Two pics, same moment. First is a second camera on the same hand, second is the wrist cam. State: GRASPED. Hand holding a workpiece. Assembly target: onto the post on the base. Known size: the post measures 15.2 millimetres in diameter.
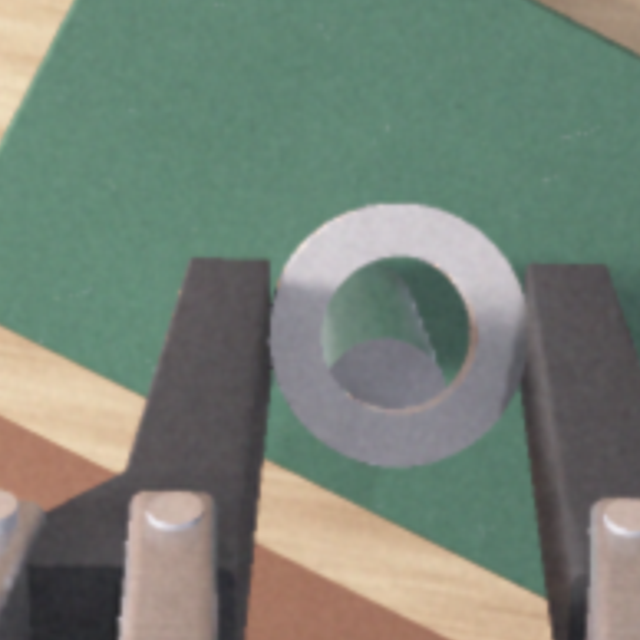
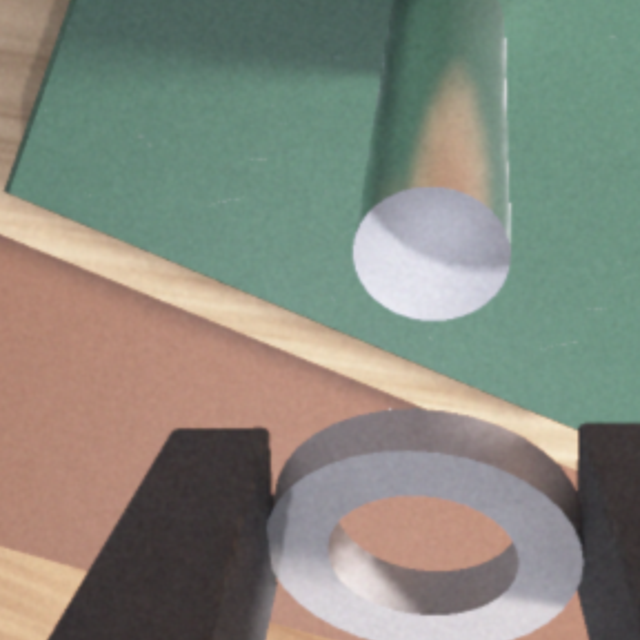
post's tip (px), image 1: [384, 402]
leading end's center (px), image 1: [394, 331]
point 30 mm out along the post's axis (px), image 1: [400, 470]
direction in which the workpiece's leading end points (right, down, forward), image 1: [-0.10, 0.08, 0.99]
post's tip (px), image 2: [431, 255]
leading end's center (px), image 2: [427, 513]
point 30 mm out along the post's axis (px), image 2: [418, 462]
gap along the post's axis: 22.1 mm
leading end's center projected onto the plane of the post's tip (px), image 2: [435, 362]
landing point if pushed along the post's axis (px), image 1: [383, 294]
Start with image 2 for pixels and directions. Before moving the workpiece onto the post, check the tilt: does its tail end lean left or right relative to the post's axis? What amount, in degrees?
left, 2°
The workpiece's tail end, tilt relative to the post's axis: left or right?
left
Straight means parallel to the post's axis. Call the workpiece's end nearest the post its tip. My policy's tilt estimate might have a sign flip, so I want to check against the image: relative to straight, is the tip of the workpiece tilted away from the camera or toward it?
The tip is tilted toward the camera.
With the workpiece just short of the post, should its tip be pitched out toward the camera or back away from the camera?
Back away from the camera
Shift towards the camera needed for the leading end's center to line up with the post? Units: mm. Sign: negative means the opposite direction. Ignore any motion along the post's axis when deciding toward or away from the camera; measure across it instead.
+12.8
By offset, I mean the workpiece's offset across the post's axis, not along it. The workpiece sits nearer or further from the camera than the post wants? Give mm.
Further, 12.8 mm.
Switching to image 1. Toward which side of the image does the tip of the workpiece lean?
Left
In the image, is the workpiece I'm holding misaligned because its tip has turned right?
No
